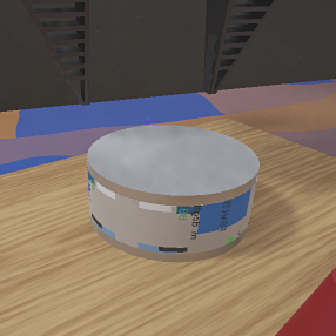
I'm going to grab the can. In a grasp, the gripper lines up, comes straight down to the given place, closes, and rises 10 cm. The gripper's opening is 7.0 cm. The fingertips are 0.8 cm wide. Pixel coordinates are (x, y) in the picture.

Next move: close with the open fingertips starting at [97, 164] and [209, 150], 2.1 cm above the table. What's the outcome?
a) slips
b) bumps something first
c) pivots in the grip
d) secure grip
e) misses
b
